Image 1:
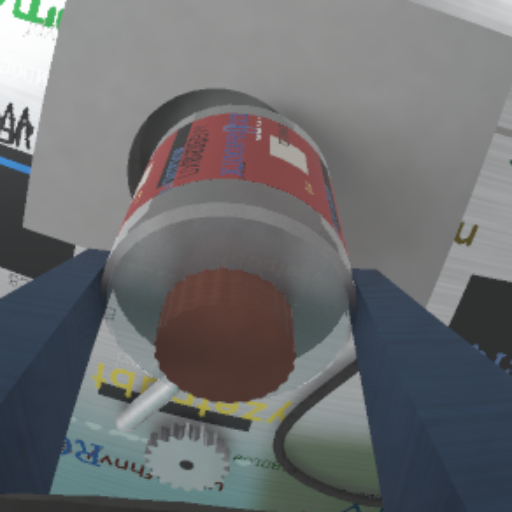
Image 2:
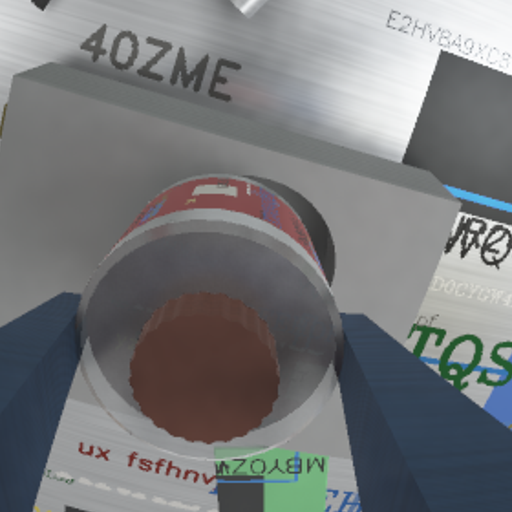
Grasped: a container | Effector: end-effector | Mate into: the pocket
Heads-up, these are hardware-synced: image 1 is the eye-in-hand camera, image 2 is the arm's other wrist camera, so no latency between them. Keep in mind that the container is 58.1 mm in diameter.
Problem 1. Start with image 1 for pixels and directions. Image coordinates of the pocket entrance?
(216, 179)
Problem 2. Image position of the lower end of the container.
(238, 189)
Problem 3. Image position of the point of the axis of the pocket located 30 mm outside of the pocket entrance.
(208, 214)
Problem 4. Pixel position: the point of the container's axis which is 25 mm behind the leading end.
(234, 231)
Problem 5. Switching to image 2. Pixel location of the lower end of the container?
(219, 265)
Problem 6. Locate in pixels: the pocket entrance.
(242, 264)
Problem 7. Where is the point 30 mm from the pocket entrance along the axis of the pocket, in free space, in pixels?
(242, 311)
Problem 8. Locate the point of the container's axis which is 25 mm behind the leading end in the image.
(215, 293)
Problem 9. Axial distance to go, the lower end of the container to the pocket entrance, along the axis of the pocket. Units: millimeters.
5 mm
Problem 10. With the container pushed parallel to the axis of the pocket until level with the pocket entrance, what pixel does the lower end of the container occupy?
(220, 259)
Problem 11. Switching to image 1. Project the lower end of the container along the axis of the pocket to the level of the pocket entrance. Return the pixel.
(238, 184)
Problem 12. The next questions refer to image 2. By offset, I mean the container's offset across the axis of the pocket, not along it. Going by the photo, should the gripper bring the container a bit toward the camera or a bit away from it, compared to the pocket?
A bit away from the camera, 1 mm.
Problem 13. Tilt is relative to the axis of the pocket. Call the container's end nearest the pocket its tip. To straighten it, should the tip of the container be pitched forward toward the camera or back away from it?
The tip should be pitched forward toward the camera.
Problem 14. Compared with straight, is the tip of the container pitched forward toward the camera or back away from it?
The tip is pitched back away from the camera.
